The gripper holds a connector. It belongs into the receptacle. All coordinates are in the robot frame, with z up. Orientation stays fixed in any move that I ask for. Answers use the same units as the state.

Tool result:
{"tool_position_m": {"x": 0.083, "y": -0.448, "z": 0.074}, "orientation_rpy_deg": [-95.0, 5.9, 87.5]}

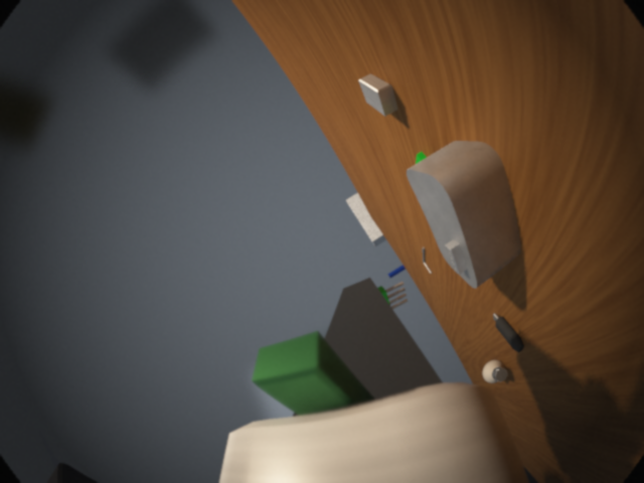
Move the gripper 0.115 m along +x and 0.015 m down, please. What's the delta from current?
{"x": 0.115, "y": 0.000, "z": -0.015}

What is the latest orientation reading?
[-95.0, 5.9, 87.5]
